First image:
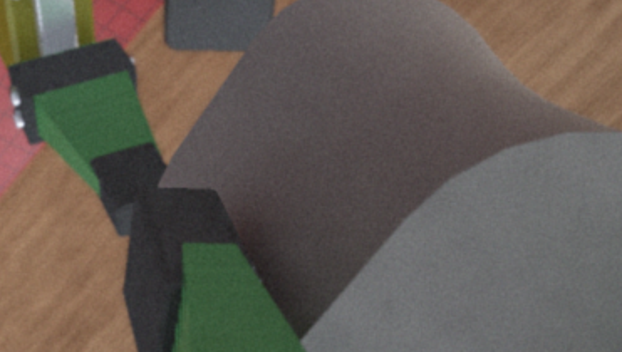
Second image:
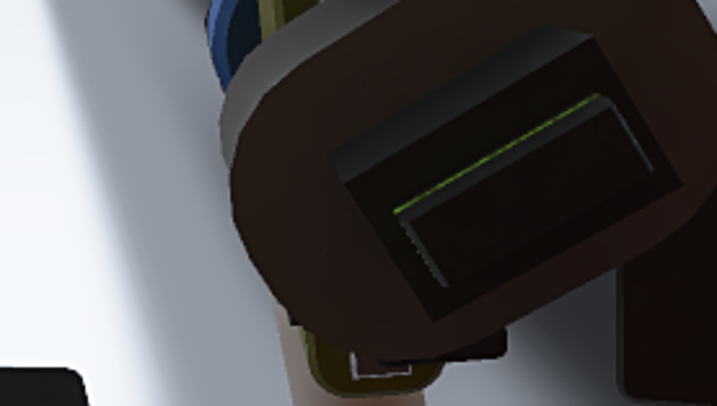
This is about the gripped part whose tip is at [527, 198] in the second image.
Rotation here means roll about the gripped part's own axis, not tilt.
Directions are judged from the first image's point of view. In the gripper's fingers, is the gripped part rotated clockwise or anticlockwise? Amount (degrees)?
26° clockwise
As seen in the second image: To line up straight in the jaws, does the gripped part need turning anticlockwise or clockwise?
Clockwise
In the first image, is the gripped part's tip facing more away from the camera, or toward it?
Away
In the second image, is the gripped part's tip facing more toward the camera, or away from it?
Toward
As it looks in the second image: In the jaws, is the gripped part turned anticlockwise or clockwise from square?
Anticlockwise
